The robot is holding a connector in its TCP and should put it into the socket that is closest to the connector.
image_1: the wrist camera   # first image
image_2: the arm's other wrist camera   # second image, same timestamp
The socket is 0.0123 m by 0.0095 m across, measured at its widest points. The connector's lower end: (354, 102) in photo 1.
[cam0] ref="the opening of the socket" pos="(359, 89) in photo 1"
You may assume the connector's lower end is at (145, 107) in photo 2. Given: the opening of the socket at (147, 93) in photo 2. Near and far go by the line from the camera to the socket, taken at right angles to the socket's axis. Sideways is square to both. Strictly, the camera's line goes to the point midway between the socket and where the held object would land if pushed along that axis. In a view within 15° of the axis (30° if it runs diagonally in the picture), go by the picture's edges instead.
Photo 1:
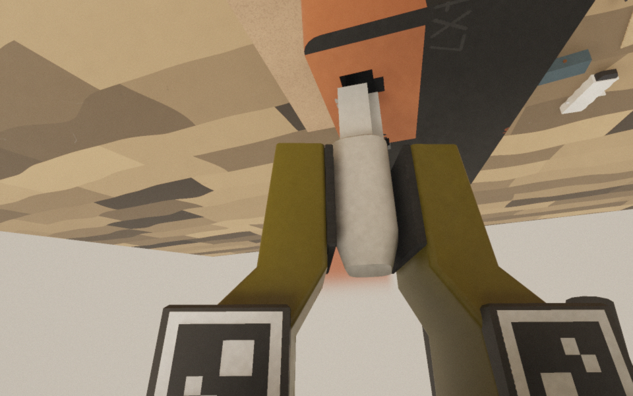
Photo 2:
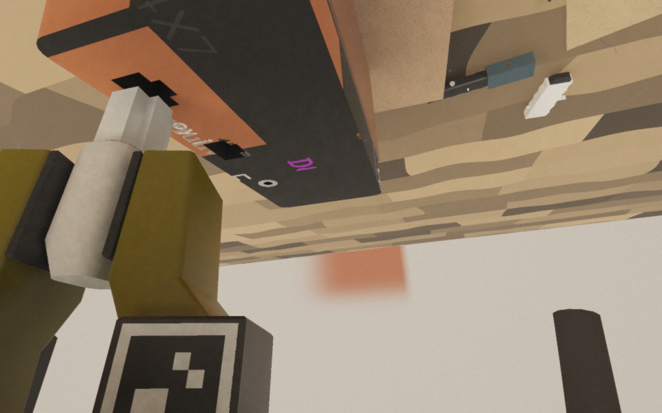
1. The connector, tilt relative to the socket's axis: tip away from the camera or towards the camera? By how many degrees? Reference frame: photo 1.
10.0° away
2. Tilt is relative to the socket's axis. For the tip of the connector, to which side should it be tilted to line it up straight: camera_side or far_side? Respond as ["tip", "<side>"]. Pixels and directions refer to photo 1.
["tip", "camera_side"]
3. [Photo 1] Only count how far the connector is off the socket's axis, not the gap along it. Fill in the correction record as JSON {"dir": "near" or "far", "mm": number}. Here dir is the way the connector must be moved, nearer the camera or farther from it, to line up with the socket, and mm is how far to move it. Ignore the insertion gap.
{"dir": "near", "mm": 1.3}
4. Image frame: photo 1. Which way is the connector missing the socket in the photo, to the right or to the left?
It's missing it to the left.
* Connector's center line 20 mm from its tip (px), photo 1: (360, 174)
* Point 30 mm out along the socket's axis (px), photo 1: (373, 211)
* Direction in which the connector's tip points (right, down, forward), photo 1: [-0.01, -0.90, 0.44]
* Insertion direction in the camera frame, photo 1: [-0.06, -0.96, 0.28]
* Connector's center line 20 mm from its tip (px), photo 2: (121, 182)
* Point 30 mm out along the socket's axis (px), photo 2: (133, 220)
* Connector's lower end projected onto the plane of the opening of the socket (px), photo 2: (146, 97)
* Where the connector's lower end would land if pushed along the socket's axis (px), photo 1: (353, 93)
